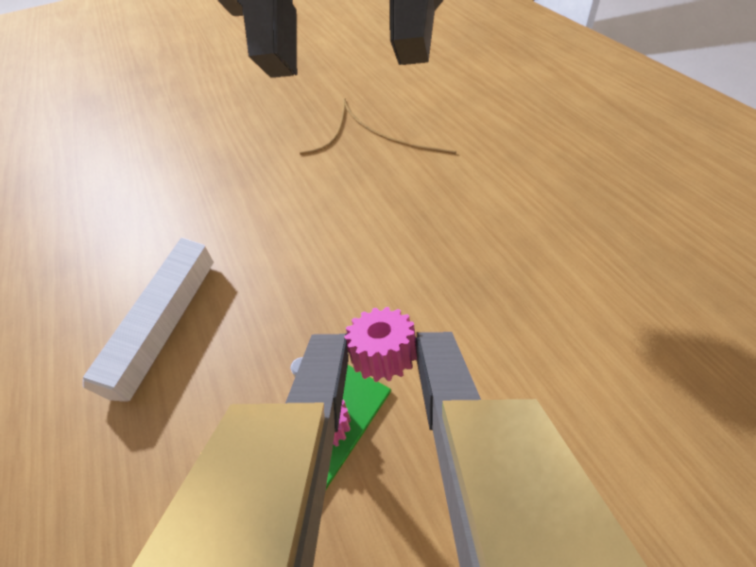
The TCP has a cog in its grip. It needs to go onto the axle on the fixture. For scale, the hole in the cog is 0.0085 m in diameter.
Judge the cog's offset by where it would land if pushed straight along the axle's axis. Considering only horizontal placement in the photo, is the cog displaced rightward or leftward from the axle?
It's displaced rightward.

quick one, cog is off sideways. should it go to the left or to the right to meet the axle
to the left

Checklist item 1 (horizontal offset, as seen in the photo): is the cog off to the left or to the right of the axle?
Right

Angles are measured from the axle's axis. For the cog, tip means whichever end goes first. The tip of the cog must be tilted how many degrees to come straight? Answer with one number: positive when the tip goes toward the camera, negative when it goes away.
-14°

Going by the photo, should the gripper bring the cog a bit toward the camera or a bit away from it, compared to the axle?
A bit away from the camera, 11 mm.

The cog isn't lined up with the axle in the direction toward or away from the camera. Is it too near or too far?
Too near

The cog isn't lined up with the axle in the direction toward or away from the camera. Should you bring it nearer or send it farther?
Farther
